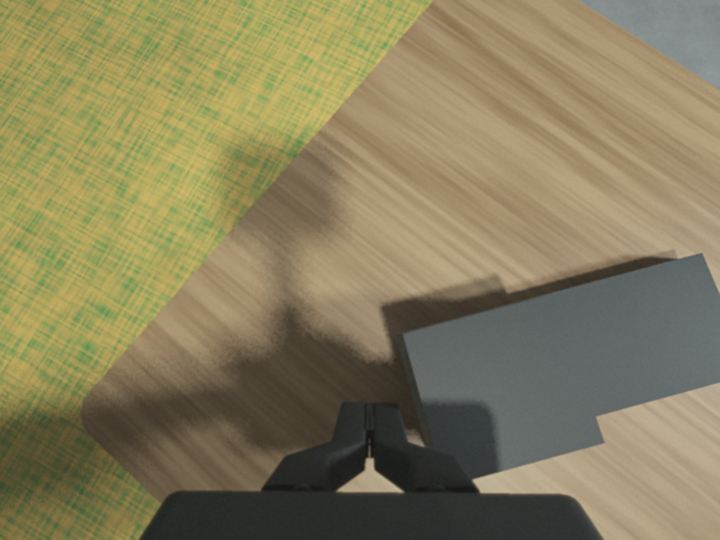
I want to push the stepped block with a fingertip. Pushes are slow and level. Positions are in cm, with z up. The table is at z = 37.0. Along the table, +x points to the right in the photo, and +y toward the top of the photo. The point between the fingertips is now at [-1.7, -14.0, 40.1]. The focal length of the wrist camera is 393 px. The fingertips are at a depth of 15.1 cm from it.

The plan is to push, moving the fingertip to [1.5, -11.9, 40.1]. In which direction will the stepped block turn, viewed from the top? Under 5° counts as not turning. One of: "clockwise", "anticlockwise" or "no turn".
clockwise

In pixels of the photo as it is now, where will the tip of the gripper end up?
[450, 359]

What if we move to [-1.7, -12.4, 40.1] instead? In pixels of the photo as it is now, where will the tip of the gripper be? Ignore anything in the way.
[369, 372]
